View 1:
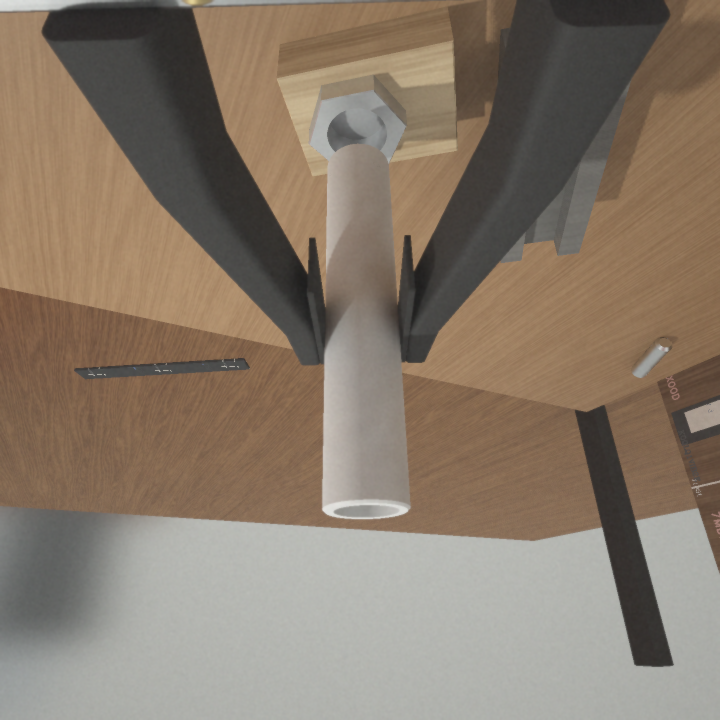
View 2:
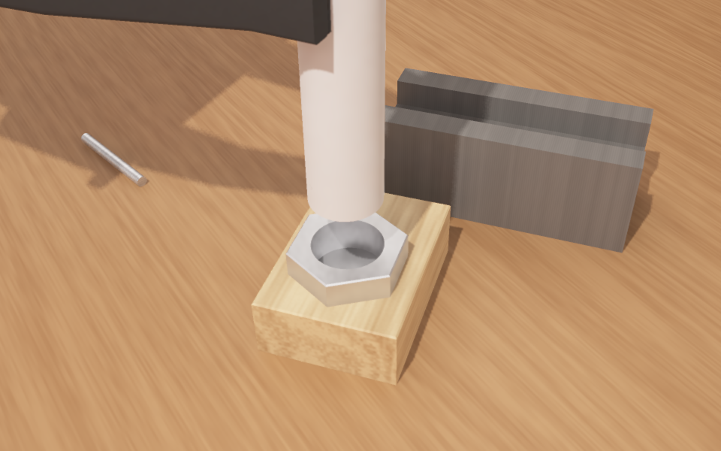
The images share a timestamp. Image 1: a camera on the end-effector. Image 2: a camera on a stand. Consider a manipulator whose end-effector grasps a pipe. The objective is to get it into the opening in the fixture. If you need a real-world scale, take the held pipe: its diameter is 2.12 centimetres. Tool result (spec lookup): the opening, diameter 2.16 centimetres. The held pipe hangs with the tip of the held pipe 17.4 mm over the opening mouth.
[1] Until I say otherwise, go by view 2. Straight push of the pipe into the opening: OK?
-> Yes. It's lined up and straight, so push it straight in.
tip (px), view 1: (358,169)
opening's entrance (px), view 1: (357,135)
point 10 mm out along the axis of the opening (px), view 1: (357,154)
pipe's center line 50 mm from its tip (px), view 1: (361,289)
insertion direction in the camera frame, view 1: [-0.02, -0.88, 0.47]
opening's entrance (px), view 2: (347,243)
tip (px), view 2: (345,196)
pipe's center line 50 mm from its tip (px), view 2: (341,34)
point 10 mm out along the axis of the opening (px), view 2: (346,217)
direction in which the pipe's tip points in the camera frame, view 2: [0.01, 0.75, 0.66]
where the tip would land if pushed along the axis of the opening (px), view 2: (347,243)
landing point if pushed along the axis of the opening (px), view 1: (357,135)
